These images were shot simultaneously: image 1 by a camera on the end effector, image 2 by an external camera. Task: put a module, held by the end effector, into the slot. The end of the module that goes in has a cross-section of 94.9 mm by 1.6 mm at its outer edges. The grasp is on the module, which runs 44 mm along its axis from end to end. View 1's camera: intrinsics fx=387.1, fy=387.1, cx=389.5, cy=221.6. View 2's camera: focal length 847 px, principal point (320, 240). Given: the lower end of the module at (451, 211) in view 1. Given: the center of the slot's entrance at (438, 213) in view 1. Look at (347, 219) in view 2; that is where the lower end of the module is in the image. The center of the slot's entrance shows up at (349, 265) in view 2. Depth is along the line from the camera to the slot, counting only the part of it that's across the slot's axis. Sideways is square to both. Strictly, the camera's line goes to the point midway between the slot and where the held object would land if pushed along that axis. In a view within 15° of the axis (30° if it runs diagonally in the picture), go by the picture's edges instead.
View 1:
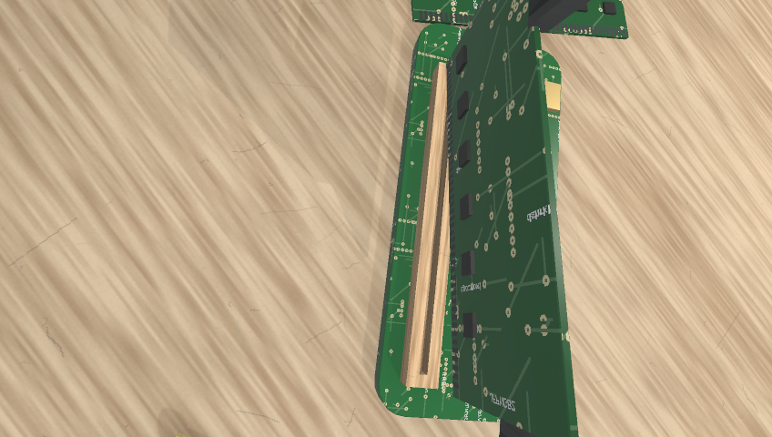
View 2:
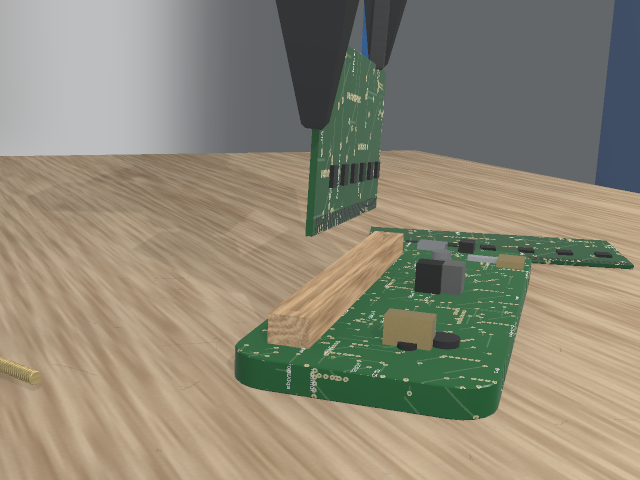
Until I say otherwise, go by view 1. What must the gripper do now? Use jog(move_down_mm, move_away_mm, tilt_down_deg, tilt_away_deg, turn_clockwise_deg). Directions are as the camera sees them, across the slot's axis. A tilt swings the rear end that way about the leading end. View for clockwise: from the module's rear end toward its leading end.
jog(-1.3, 1.7, 4, -3, 4)

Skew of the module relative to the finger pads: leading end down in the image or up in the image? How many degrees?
down, 14°

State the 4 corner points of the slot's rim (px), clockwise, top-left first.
(448, 78), (455, 79), (427, 369), (419, 368)

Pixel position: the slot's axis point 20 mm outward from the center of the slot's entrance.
(464, 199)

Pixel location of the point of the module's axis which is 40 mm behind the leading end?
(534, 150)

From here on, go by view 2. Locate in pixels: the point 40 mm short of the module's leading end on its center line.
(358, 69)

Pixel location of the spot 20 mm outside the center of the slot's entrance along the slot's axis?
(353, 193)

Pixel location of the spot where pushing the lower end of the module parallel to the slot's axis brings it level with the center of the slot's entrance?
(345, 266)

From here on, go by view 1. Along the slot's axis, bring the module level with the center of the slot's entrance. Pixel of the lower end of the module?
(436, 219)

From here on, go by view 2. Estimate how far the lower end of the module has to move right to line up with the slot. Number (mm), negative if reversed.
1.1

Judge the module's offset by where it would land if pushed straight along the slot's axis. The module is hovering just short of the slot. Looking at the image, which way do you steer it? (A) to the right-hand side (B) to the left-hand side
A
